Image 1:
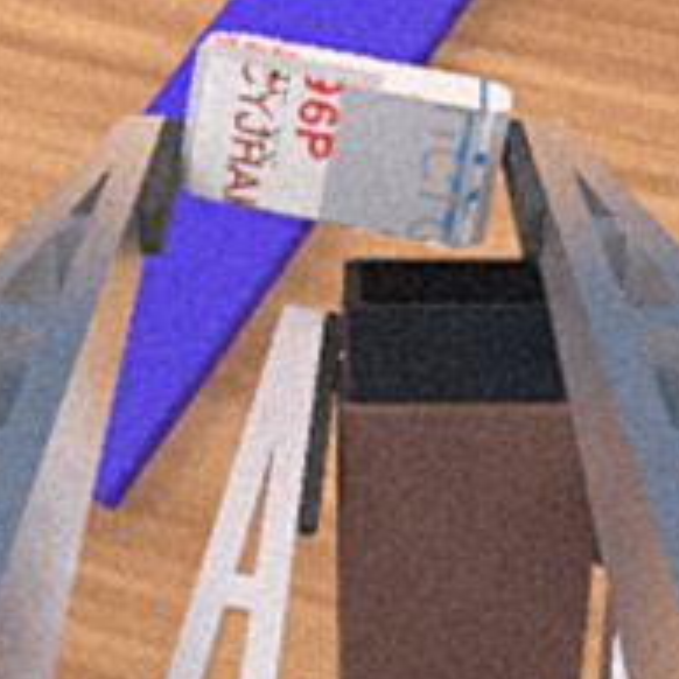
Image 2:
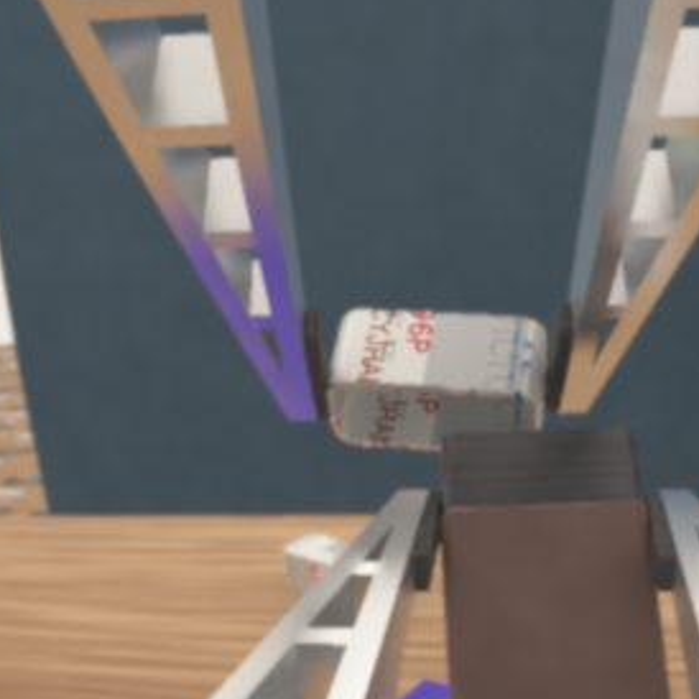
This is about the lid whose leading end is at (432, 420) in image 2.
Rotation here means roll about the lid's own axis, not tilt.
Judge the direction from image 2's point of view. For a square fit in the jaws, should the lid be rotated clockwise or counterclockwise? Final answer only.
clockwise
